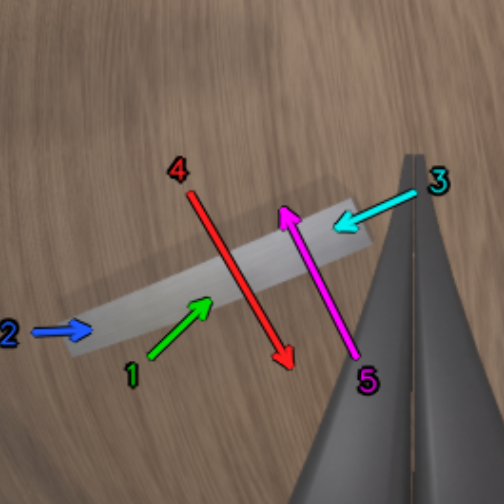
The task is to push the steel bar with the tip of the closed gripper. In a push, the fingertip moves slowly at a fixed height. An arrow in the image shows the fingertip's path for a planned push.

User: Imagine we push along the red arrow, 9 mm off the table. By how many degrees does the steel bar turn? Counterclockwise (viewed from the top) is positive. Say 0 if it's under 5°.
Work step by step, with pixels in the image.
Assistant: The push goes from (190, 194) to (289, 365).
In the image, it goes mostly down.
The center of mass is at (185, 294).
The push's line passes right of the center of mass.
Pushing down, right of the center of mass, turns it clockwise.
Answer: -37
